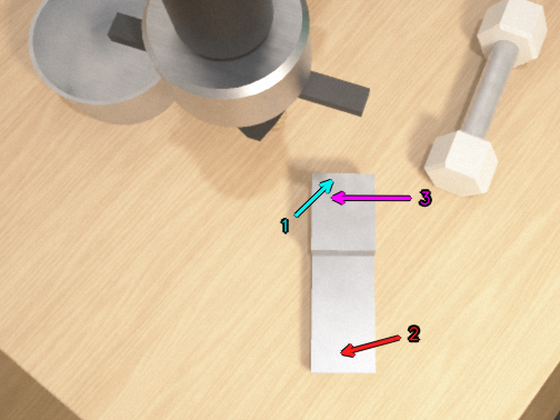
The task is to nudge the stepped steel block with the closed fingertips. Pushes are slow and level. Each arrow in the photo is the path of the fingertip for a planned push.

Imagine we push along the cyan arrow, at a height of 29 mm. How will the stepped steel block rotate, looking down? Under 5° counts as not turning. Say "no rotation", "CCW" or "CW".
CW
